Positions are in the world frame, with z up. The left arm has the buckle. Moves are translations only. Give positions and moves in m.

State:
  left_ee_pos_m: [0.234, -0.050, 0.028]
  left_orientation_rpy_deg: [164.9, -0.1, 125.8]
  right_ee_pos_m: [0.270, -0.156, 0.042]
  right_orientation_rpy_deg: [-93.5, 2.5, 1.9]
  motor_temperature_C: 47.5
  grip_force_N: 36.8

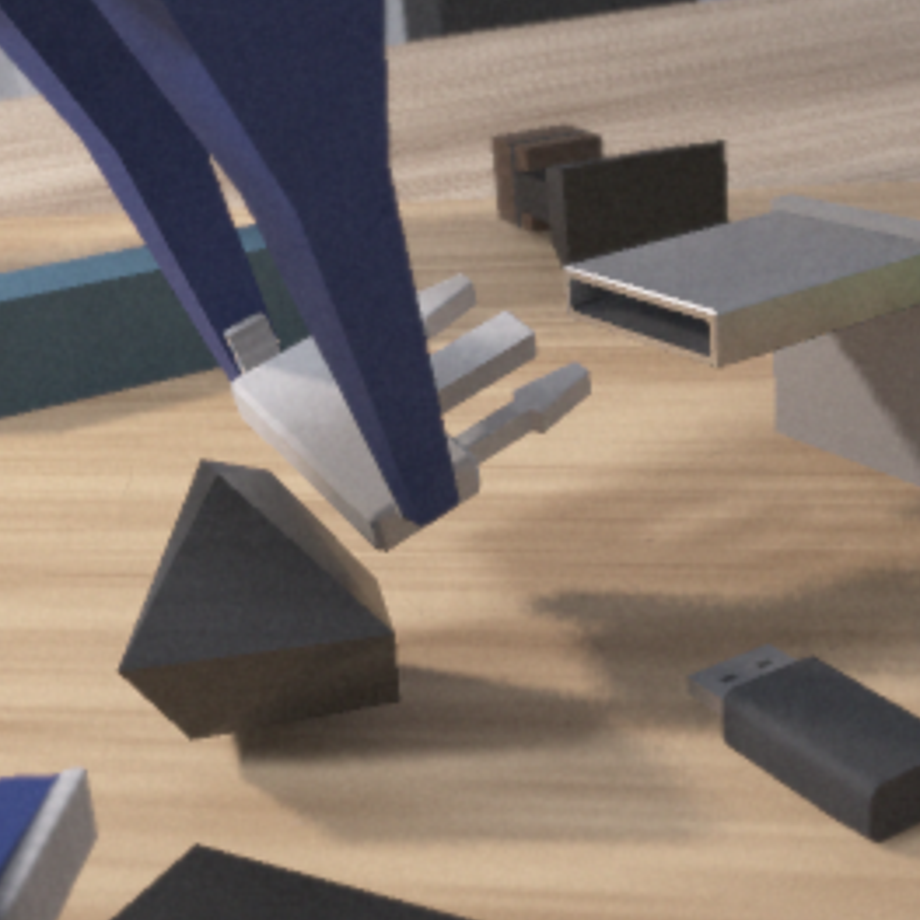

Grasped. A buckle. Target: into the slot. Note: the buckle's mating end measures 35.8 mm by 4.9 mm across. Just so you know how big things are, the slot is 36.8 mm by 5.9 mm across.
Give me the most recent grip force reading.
36.8 N
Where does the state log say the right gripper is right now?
[0.270, -0.156, 0.042]
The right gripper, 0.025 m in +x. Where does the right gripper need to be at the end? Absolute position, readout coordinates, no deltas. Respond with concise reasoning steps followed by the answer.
Now at [0.270, -0.156, 0.042]
Move by [0.025, 0.000, 0.000]
x: 0.270 + 0.025 = 0.295
y: -0.156 + 0.000 = -0.156
z: 0.042 + 0.000 = 0.042
Answer: [0.295, -0.156, 0.042]
